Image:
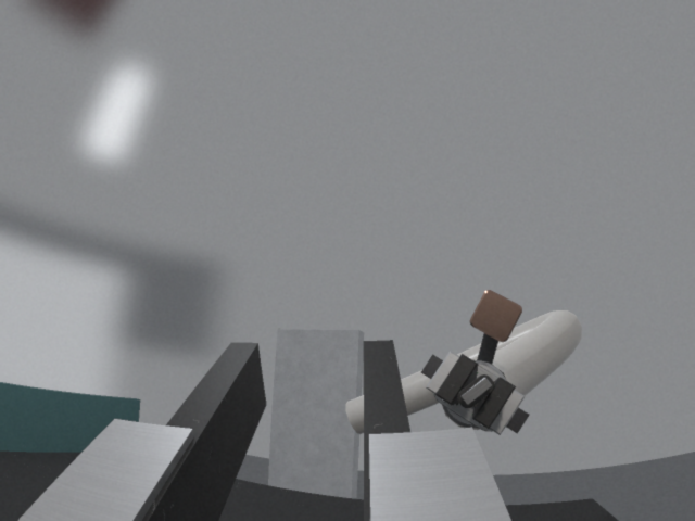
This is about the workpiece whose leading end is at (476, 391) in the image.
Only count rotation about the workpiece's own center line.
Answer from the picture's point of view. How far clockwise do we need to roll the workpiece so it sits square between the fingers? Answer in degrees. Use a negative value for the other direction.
-19
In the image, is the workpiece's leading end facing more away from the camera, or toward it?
toward
